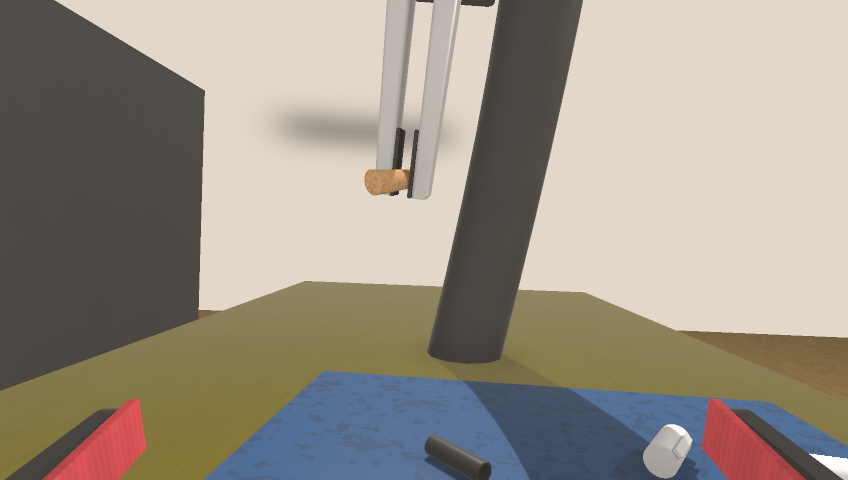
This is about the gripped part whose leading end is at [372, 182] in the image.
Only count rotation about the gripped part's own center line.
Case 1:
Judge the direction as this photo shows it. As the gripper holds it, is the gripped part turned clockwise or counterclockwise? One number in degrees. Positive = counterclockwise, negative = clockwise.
+20.0
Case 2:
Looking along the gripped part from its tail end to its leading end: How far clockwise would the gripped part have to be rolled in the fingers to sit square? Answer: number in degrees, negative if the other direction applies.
-20.0
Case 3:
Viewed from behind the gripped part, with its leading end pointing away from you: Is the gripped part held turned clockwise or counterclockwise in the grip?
Clockwise
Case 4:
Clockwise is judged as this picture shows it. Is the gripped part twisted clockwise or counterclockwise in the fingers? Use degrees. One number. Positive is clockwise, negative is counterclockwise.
-20.0
